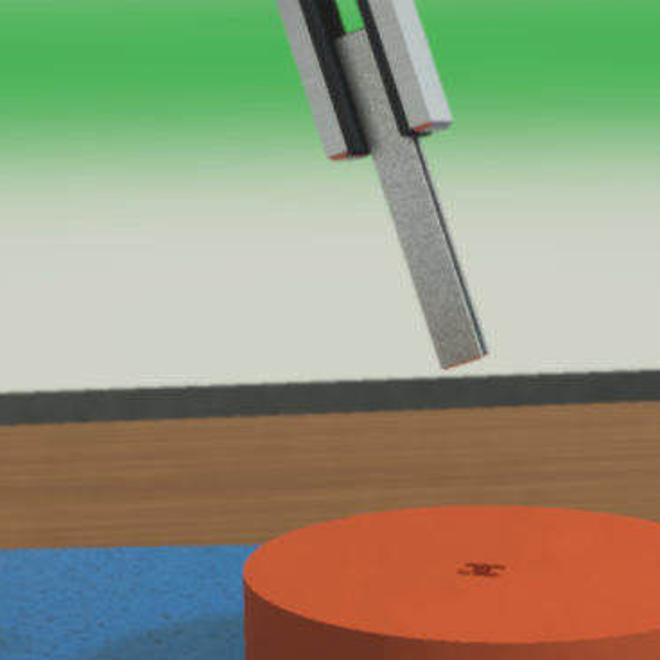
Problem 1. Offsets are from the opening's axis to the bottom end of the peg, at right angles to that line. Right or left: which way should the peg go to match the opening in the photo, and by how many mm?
Right, 2 mm
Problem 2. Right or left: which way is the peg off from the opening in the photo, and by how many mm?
Left, 2 mm
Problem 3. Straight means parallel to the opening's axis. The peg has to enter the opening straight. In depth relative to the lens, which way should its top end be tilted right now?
Toward the lens
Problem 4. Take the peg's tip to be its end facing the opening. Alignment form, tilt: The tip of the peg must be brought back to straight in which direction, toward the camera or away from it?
The tip must be brought back 6° away from the camera.
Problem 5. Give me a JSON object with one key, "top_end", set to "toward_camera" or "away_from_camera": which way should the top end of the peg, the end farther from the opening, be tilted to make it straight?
{"top_end": "toward_camera"}
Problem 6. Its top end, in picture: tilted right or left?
left
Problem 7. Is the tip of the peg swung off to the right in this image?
Yes.
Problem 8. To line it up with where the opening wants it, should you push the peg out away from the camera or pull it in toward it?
Push out
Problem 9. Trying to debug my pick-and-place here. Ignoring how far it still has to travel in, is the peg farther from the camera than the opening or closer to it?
Closer
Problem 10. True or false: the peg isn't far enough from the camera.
True
